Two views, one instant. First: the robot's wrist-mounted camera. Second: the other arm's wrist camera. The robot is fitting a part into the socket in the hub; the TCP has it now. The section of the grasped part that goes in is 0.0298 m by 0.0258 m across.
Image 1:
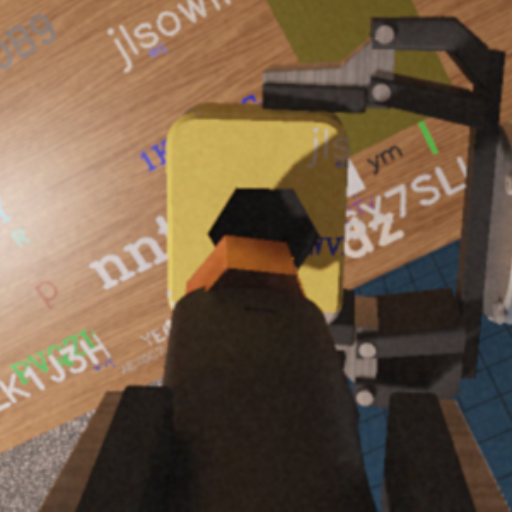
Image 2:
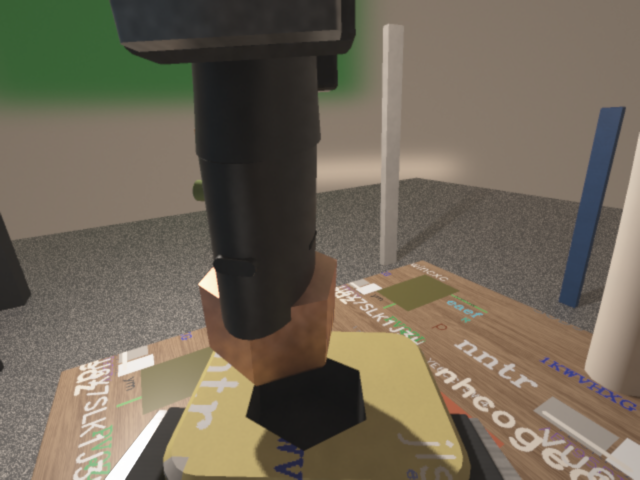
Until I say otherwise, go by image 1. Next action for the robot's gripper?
Tilt the part's back end 8° left, pivoting on its tip. Turn it 9° counterclockwise, as seen from its back end. Shift the part 2.5 mm right and 8.0 mm towards the camera. Then guide it straight in.
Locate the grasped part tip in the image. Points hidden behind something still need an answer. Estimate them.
(246, 285)
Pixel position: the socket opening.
(263, 235)
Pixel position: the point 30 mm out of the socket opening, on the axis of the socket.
(256, 291)
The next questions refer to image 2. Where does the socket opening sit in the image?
(307, 391)
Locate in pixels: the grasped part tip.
(276, 336)
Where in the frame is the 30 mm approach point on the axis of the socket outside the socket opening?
(308, 278)
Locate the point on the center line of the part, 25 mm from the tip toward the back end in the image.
(270, 242)
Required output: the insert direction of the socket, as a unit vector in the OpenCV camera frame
[-0.02, 0.94, 0.33]
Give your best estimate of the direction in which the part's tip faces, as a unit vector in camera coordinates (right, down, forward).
[-0.02, 0.89, 0.45]
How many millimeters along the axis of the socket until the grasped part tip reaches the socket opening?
13.1 mm
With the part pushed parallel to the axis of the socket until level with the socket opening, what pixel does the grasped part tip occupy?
(277, 380)
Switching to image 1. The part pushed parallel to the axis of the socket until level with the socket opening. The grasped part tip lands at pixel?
(250, 261)
